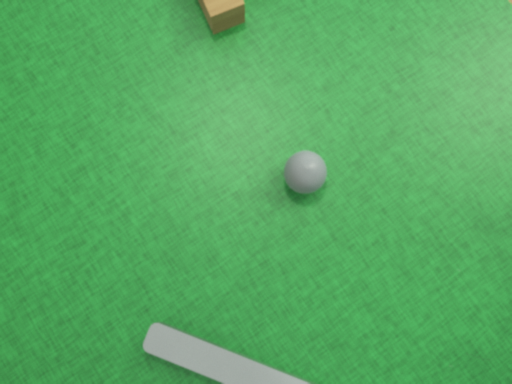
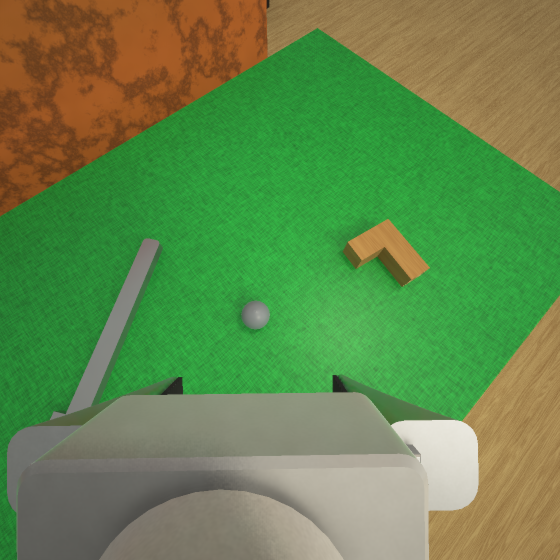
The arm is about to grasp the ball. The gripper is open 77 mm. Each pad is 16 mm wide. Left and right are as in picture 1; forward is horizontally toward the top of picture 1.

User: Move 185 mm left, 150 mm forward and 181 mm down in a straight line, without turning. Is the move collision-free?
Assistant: No
